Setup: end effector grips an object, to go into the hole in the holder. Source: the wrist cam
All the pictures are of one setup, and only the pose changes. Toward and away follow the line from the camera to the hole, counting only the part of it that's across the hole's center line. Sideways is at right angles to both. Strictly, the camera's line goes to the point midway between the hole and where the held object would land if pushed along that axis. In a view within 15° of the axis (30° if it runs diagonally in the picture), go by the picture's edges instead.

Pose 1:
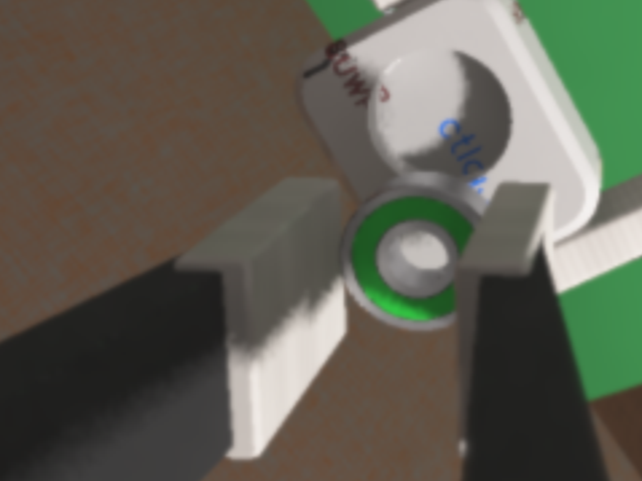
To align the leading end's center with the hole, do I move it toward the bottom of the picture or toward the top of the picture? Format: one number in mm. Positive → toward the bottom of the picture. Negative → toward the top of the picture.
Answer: -14.1
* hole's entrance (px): (440, 119)
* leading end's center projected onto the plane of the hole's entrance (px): (444, 218)

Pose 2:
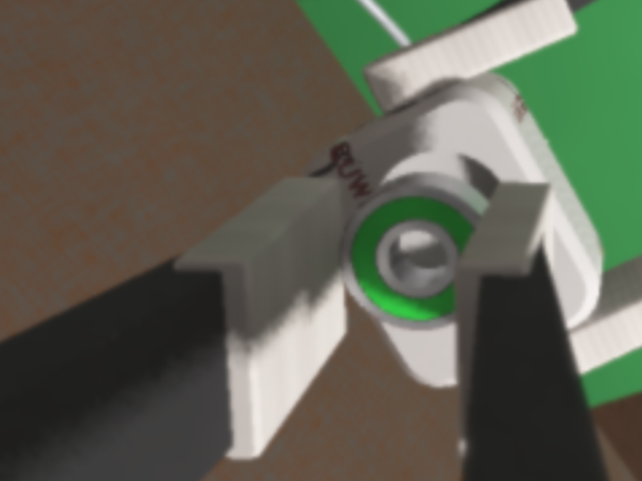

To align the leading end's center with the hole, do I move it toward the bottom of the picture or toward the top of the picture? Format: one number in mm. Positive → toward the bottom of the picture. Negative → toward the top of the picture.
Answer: 0.0

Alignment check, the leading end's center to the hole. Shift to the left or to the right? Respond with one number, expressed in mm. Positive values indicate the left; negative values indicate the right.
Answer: 0.0
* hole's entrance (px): (443, 219)
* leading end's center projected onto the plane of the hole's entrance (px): (443, 219)

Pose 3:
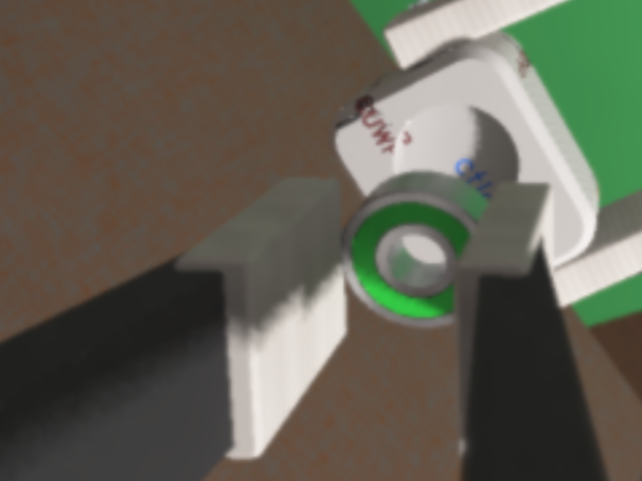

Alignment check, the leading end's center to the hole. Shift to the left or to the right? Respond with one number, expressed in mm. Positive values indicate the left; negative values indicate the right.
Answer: 1.7
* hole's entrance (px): (456, 163)
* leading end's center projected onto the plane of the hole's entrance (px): (468, 165)

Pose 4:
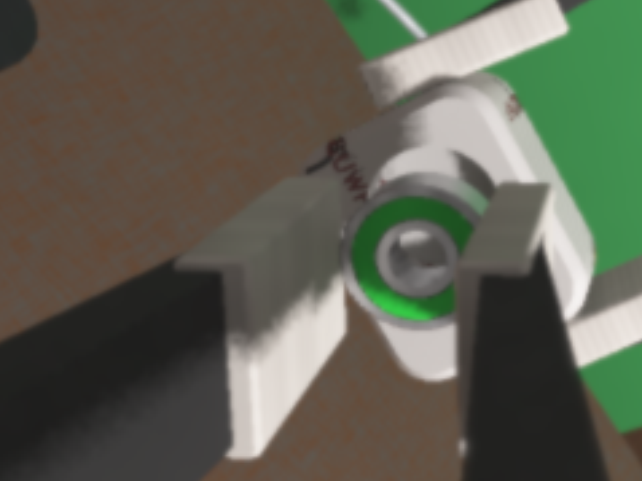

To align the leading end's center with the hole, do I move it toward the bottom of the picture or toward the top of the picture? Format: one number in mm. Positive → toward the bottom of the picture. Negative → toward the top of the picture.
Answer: -0.2

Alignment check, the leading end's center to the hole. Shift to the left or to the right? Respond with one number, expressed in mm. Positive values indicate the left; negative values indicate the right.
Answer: 2.5
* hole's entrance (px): (434, 214)
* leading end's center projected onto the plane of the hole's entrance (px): (452, 215)

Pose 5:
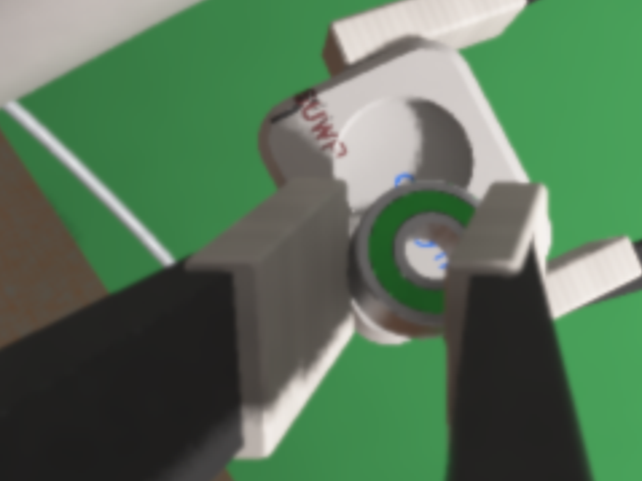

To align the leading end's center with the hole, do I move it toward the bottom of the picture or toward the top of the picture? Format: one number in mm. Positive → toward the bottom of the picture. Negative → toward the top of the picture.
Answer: -14.3

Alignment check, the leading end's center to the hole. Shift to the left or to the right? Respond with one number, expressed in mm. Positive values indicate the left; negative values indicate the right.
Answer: 2.4
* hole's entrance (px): (404, 162)
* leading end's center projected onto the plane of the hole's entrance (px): (418, 262)

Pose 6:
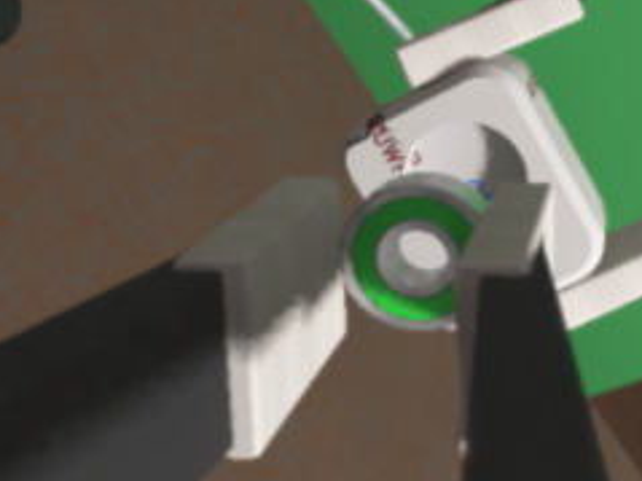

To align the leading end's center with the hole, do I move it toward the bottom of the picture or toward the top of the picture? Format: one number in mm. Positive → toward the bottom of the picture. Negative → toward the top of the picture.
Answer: -0.1

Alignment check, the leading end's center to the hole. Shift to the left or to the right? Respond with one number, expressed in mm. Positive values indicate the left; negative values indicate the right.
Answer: 0.0
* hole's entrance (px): (465, 182)
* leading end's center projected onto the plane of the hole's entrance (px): (466, 183)
